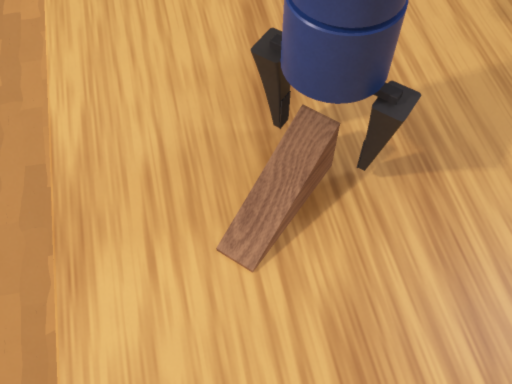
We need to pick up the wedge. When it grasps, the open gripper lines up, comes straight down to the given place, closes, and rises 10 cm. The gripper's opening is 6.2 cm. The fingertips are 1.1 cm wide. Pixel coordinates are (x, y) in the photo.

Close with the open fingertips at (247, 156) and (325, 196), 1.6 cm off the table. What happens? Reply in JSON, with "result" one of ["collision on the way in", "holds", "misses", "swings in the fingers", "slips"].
{"result": "holds"}
